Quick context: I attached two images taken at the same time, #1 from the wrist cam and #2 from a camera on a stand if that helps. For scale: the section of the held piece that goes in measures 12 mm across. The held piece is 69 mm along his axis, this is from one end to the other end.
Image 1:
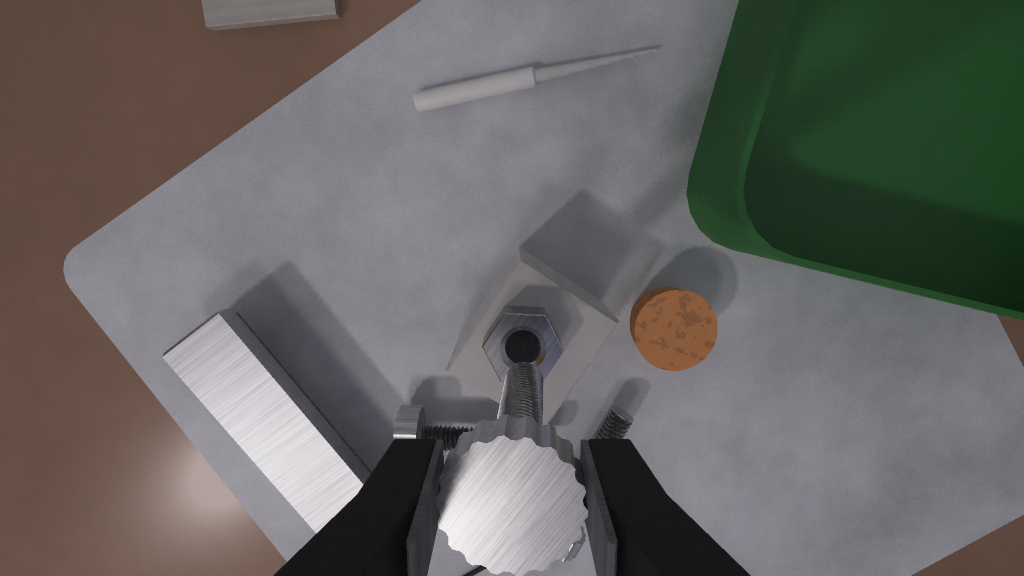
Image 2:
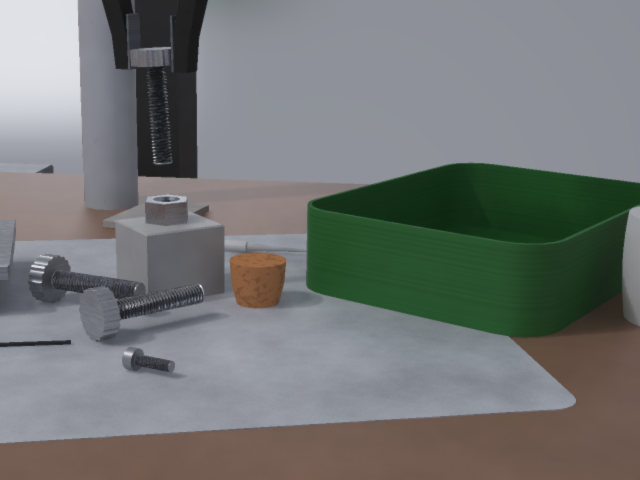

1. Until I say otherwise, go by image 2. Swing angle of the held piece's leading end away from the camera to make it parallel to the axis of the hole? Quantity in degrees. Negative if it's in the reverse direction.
+1
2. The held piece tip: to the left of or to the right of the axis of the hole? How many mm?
1.7 mm left
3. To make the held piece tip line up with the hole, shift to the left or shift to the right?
Right
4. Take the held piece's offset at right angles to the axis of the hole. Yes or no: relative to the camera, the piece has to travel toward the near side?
No
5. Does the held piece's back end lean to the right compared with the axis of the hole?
No
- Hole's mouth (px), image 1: (523, 349)
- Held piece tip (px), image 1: (524, 379)
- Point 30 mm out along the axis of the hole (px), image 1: (524, 376)
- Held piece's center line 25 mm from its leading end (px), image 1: (520, 411)
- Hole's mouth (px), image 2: (166, 199)
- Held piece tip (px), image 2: (163, 163)
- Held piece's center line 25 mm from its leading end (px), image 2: (159, 122)
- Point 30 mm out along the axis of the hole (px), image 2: (165, 151)
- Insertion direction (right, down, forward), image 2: [-0.02, 0.97, 0.24]
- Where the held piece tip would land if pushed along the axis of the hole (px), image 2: (163, 200)
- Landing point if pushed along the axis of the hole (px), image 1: (522, 357)
